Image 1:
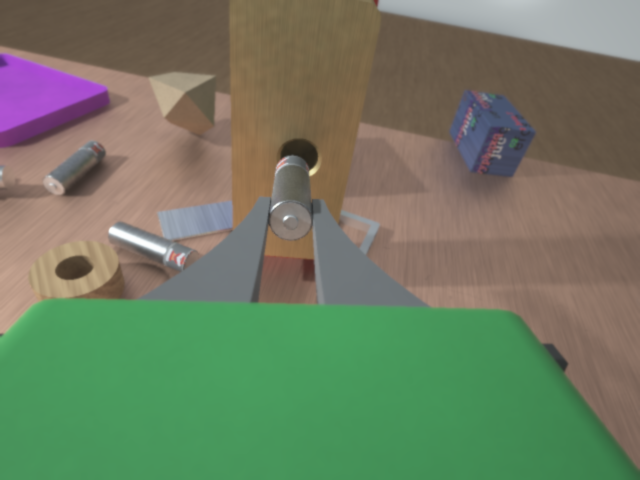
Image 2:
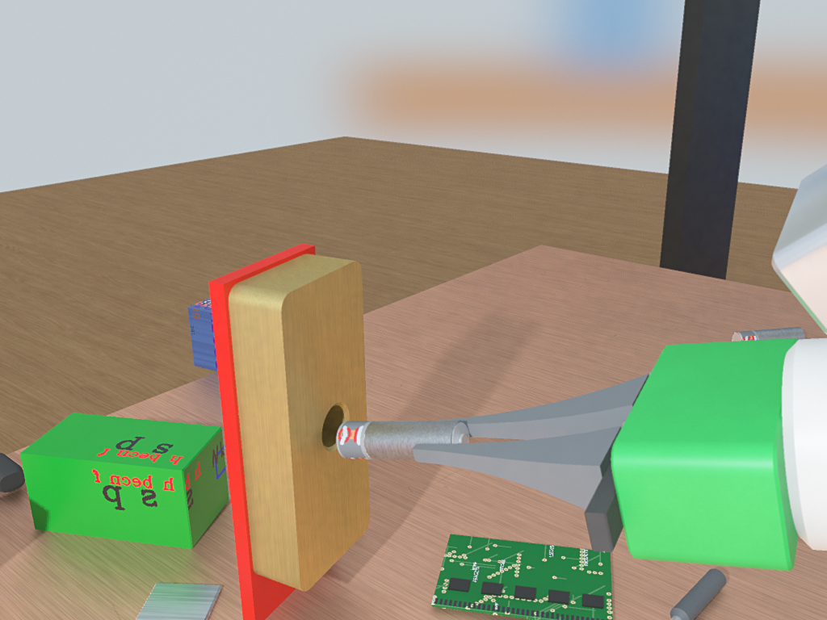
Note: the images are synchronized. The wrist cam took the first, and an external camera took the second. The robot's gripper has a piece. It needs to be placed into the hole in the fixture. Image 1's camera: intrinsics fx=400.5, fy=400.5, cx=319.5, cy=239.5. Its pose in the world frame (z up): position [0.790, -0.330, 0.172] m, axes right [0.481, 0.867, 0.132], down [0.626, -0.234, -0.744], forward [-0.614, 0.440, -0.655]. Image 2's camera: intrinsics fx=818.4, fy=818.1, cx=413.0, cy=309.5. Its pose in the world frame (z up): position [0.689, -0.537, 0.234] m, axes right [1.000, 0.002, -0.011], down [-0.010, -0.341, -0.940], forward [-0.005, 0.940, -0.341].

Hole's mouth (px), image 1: [299, 158]
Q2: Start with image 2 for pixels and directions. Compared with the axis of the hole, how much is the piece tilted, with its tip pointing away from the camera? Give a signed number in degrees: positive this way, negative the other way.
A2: 8
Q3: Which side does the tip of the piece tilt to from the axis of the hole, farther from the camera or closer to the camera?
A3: Farther
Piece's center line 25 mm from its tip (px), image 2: [401, 440]
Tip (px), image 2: [346, 439]
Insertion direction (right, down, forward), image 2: [-0.88, -0.15, 0.44]
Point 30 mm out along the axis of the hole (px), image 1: [297, 199]
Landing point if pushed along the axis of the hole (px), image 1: [293, 164]
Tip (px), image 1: [292, 171]
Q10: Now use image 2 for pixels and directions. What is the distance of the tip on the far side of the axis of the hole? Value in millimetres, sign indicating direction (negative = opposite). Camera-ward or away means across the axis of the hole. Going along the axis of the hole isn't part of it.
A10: -0.5
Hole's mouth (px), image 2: [336, 426]
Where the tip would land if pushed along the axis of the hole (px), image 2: [332, 436]
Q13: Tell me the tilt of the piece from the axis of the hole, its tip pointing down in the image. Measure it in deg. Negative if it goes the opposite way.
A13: 11
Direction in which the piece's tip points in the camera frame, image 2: [-0.85, 0.08, 0.51]
